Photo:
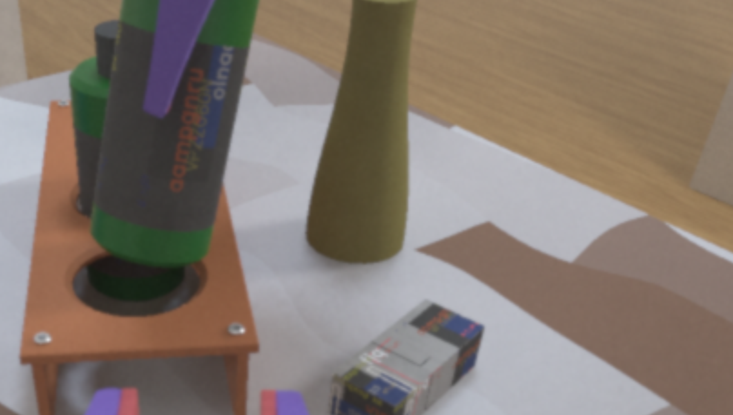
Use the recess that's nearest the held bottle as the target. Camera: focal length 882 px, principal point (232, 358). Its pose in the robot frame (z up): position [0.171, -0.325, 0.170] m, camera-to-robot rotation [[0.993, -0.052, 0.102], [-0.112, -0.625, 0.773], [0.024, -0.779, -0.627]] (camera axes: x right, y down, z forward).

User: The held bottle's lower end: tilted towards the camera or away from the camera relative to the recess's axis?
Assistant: towards

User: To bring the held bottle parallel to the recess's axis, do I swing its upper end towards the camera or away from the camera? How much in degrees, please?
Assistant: towards, 12°

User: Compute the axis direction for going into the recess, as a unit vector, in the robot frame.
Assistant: [0.00, 0.00, -1.00]

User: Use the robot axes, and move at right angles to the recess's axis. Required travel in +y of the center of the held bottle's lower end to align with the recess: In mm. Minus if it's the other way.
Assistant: -5.3

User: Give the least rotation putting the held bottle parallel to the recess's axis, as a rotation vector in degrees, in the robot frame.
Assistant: [11, -12, 0]

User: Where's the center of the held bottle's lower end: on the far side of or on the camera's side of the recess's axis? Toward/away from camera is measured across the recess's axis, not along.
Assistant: far side

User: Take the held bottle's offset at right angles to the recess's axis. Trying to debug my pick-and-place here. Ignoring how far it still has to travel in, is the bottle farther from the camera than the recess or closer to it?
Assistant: Farther

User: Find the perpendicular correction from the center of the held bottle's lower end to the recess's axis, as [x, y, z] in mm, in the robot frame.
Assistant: [-3.9, -5.3, 0.0]

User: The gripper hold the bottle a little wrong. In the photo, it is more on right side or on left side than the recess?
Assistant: Right side

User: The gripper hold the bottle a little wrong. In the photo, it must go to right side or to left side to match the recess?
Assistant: Left side

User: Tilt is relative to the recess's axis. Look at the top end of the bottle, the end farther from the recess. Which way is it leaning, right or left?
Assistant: Right

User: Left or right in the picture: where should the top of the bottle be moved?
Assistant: Left

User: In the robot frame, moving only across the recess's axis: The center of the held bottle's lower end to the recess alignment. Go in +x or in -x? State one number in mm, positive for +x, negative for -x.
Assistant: -3.9

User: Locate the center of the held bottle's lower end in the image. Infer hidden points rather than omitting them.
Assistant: (148, 246)

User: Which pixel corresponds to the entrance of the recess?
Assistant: (136, 275)

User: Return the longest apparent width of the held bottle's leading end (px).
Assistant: 106 px

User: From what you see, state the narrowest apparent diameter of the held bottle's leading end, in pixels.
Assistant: 35 px

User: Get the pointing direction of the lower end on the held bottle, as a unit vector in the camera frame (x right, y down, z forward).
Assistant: [-0.20, 0.88, 0.43]

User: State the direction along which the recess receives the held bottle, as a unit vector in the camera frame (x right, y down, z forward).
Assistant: [-0.02, 0.78, 0.63]

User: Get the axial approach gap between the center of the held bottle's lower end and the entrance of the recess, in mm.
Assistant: 6.1 mm

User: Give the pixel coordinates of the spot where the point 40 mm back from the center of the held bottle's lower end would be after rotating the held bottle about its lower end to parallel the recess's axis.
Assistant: (143, 111)

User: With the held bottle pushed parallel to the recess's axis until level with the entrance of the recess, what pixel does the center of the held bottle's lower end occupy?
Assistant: (149, 264)
